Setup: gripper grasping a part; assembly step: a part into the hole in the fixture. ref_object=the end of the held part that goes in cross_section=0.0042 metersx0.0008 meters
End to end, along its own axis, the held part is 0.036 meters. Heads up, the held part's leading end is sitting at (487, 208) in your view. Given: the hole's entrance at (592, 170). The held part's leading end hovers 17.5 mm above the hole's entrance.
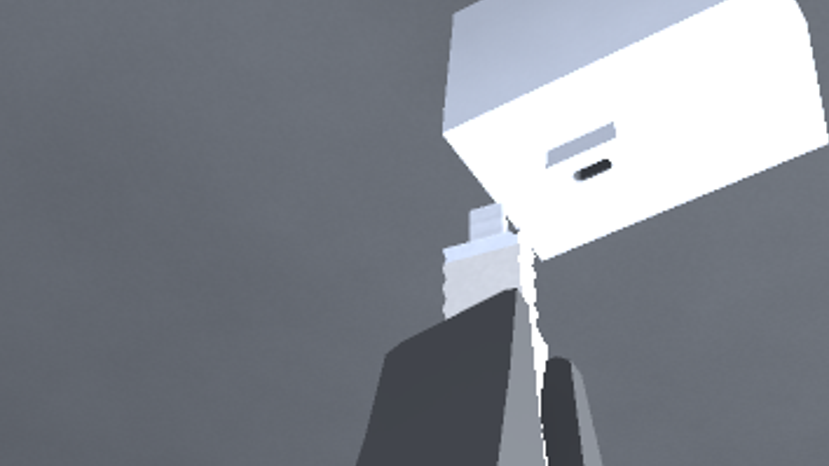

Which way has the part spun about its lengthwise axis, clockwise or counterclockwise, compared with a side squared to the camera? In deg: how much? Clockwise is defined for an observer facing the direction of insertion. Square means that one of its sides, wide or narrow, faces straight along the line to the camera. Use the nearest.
Counterclockwise, 19.7°

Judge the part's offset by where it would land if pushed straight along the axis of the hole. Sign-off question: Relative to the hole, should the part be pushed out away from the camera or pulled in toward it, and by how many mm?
Out away from the camera, 9.0 mm

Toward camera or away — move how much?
9.0 mm away from the camera.

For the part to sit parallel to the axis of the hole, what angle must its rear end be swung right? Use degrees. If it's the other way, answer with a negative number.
-3.5

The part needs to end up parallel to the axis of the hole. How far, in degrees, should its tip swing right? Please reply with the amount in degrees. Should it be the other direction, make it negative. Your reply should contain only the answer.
3.5

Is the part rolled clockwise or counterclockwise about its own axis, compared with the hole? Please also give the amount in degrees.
Clockwise, 10.8°

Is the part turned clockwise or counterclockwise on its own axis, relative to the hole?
Clockwise

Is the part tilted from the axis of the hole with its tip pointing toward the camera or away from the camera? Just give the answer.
Toward

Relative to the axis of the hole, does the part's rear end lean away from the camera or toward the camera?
Away

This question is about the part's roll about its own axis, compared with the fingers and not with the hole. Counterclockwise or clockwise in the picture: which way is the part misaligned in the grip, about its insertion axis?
clockwise

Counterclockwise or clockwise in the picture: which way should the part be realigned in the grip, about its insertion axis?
counterclockwise
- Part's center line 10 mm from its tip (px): (489, 277)
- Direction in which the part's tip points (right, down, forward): [-0.01, -0.79, 0.61]
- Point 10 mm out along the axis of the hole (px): (593, 225)
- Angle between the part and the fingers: 13.7°
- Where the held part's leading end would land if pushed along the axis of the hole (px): (493, 110)
